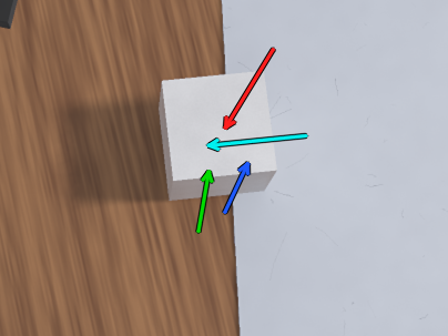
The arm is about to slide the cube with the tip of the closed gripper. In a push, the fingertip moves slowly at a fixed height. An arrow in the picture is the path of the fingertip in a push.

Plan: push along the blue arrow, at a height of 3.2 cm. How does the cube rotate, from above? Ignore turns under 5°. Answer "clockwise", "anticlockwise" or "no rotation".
anticlockwise
